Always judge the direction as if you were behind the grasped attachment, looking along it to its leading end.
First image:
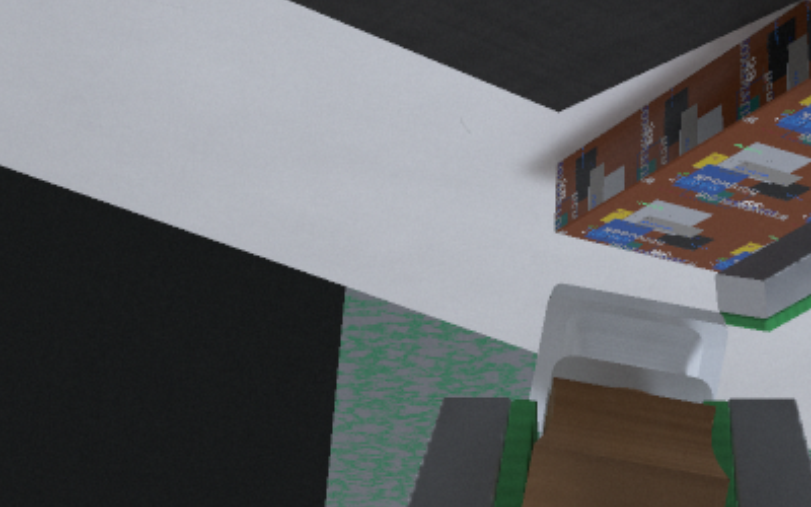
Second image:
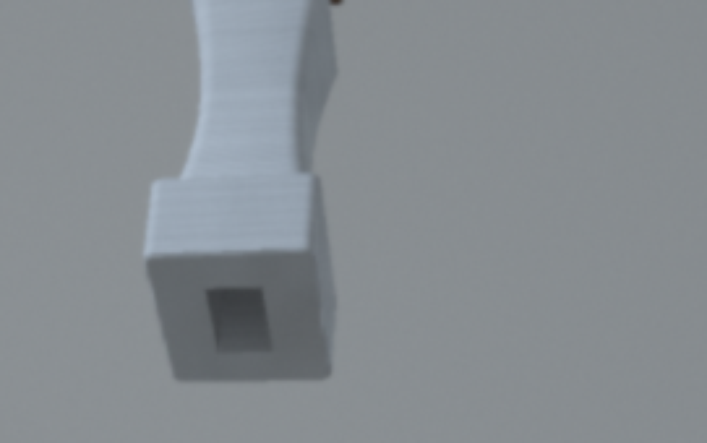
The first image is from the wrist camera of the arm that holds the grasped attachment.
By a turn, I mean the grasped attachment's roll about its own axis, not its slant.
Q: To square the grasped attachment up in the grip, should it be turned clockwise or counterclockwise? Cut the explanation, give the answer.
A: Counterclockwise
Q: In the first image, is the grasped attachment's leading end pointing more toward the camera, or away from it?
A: Away
